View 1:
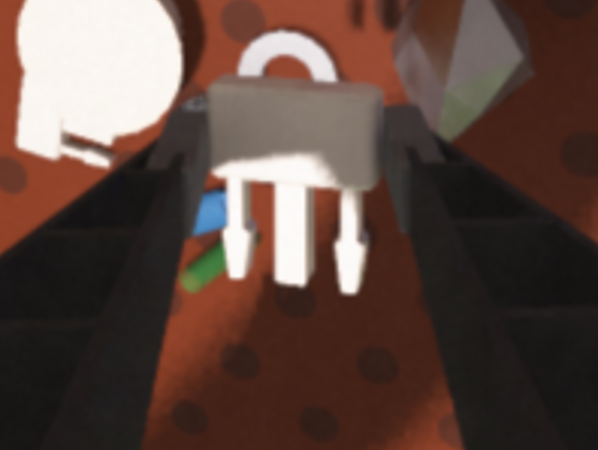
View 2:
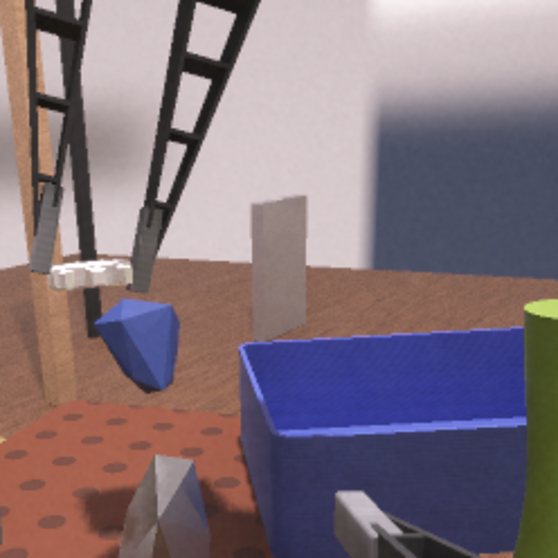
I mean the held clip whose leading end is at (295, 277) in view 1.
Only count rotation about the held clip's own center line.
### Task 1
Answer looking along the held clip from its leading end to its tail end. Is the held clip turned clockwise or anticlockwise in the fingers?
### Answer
anticlockwise
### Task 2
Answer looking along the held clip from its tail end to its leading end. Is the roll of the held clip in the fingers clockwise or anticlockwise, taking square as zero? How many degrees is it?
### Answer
16.4° clockwise
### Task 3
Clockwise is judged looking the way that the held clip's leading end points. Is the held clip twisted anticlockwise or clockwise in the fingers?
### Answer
clockwise
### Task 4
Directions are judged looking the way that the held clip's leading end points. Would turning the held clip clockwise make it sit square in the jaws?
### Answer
no
